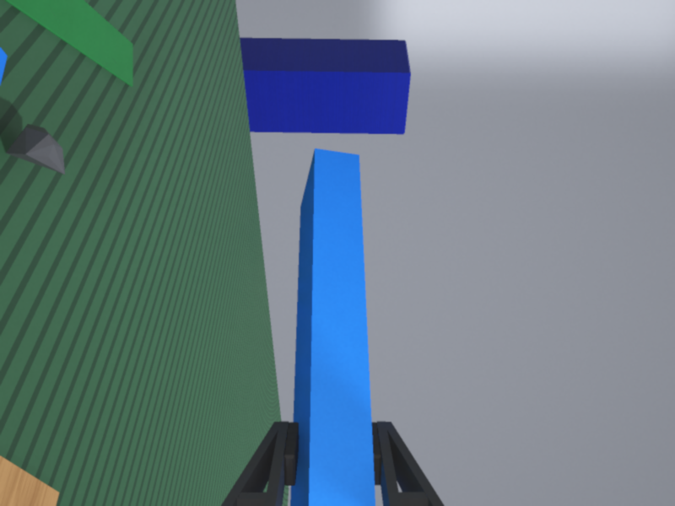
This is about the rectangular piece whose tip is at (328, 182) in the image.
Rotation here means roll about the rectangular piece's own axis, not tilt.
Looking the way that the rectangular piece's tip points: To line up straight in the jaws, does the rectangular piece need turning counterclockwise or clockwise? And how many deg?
12° counterclockwise

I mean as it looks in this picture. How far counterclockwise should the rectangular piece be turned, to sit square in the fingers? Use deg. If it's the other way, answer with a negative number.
12

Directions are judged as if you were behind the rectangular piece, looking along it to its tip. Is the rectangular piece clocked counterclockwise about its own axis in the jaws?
No

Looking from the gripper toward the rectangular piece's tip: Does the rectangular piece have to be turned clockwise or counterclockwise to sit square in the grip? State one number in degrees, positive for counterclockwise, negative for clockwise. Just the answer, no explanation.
12
